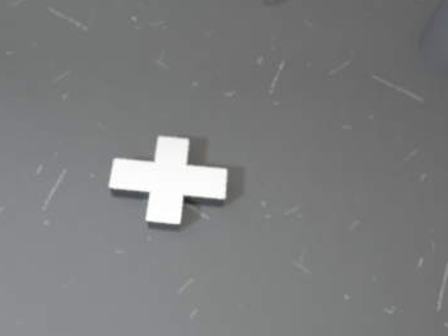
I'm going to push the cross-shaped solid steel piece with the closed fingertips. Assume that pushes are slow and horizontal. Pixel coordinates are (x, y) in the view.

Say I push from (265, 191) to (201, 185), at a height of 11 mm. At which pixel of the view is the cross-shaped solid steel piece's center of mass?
(168, 183)

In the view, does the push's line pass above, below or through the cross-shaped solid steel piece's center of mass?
Through it

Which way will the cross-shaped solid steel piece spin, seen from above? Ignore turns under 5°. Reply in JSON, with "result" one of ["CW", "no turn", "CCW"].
{"result": "no turn"}
